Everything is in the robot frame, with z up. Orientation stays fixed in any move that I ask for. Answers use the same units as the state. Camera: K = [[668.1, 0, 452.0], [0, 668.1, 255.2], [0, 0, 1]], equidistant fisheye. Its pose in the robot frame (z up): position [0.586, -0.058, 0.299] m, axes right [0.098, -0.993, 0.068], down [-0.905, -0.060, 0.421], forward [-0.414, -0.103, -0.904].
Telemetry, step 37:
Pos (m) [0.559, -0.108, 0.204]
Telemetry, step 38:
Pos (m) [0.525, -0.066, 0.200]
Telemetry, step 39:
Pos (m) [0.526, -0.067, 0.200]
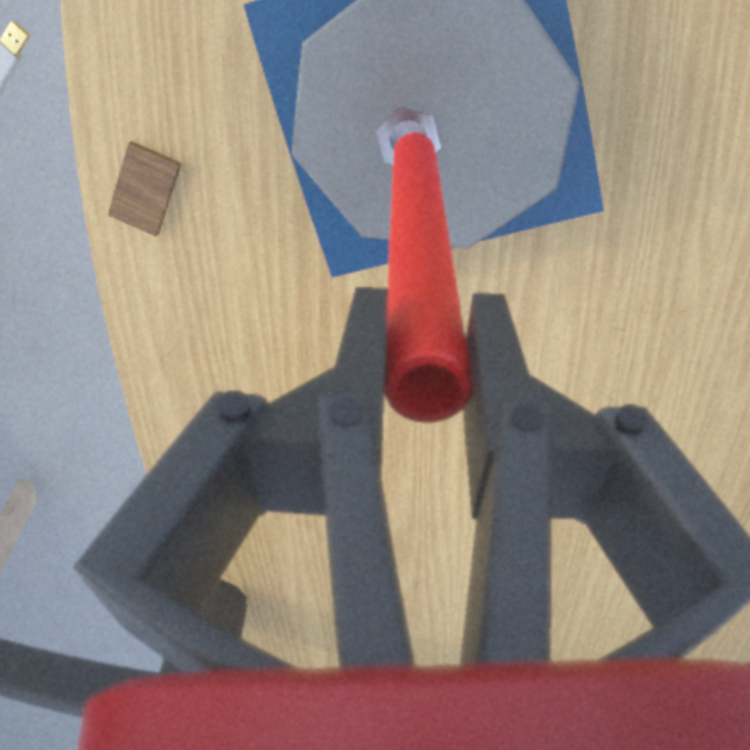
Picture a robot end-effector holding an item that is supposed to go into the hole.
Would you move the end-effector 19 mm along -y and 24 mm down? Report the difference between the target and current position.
[0.000, -0.019, -0.024]
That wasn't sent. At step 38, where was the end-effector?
[0.525, -0.066, 0.200]
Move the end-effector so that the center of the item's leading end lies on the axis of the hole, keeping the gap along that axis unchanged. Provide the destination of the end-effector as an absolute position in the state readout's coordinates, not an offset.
[0.523, -0.065, 0.200]
